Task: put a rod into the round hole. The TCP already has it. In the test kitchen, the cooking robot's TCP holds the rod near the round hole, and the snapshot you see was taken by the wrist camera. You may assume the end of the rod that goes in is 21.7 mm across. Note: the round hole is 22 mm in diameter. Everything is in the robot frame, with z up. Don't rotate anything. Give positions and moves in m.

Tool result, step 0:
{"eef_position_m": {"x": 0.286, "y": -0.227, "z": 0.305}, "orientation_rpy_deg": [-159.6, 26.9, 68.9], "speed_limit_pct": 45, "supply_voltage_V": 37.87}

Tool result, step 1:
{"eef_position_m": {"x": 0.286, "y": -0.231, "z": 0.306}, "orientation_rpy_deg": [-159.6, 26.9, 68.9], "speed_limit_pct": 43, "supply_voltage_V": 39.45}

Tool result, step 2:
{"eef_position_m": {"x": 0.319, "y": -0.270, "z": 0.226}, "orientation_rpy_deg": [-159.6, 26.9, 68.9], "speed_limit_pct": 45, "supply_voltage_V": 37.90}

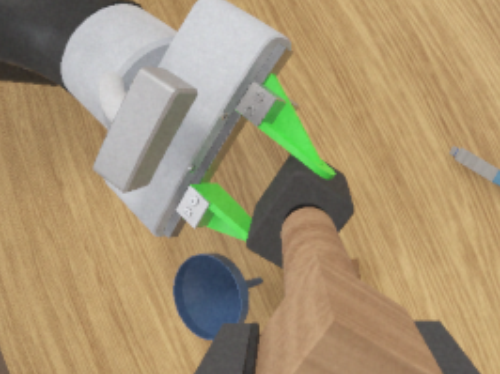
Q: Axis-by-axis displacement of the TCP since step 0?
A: {"x": 0.033, "y": -0.043, "z": -0.079}

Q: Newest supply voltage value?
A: 37.90 V
